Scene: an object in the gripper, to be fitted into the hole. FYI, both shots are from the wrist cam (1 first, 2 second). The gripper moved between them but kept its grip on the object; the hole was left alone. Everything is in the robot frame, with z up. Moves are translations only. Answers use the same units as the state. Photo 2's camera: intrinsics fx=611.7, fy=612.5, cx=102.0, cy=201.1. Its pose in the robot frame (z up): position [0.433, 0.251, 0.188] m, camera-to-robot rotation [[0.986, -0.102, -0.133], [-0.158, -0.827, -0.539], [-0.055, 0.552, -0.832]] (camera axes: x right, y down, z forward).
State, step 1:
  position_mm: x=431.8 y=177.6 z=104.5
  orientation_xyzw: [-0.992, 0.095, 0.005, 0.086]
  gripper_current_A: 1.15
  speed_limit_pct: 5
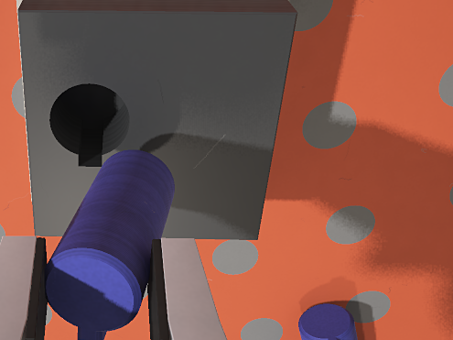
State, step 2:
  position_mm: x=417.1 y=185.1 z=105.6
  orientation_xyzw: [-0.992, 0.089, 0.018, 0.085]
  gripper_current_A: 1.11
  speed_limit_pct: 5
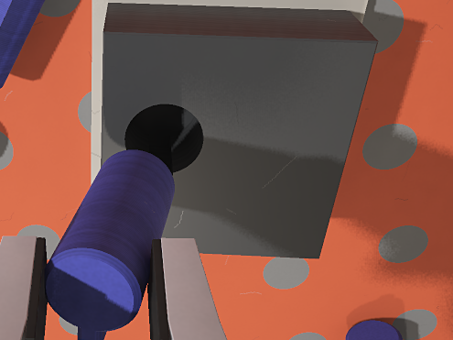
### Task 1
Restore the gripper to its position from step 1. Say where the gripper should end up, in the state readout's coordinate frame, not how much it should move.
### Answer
x=431.8 y=177.6 z=104.5
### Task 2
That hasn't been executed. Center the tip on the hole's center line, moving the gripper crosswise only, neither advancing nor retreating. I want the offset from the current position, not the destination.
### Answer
x=6.6 y=3.2 z=0.0
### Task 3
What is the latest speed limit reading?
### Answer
5%
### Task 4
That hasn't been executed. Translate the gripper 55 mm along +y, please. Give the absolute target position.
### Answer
x=417.1 y=240.1 z=105.6
